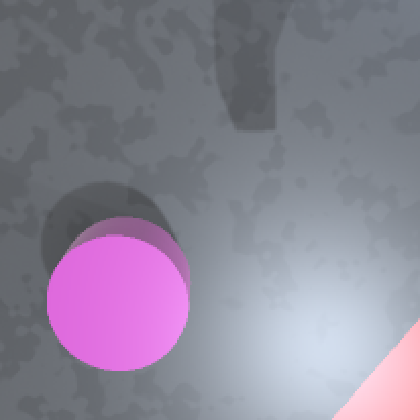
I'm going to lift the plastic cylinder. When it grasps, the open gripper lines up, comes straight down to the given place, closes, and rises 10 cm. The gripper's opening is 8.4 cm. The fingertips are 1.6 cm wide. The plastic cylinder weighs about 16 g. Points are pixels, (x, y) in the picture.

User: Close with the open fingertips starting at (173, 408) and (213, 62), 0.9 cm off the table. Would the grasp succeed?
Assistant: No.
